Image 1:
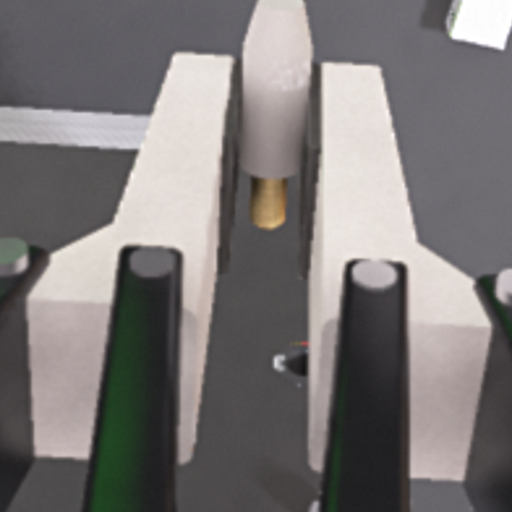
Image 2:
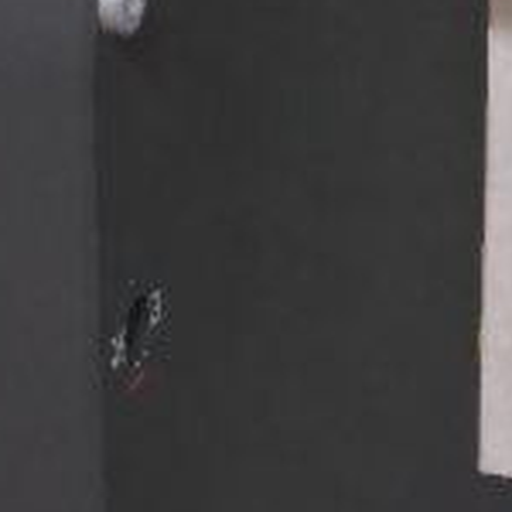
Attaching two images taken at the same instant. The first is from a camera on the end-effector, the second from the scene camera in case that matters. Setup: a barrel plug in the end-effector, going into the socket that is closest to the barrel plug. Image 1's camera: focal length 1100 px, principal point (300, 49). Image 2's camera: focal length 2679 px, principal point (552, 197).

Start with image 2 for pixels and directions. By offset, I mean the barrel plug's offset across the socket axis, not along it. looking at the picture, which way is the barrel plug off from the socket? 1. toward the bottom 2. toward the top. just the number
2
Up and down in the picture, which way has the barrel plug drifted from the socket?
Up
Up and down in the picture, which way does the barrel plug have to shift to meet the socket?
Down
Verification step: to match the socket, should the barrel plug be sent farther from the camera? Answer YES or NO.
NO
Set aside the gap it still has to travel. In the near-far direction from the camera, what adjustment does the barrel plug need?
Move it nearer the camera.
